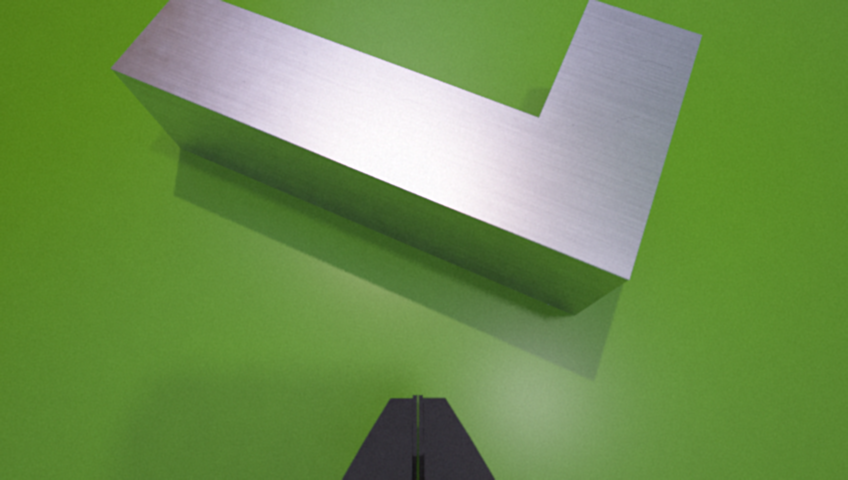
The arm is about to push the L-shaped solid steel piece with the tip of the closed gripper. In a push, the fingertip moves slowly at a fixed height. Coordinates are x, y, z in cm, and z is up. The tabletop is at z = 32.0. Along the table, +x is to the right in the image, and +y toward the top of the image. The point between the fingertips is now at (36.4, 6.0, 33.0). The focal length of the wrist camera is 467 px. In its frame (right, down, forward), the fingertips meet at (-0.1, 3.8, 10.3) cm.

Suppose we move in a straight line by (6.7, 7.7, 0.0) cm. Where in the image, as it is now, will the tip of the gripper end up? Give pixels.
(656, 120)

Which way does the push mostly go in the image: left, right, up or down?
up

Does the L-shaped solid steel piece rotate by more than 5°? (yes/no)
yes
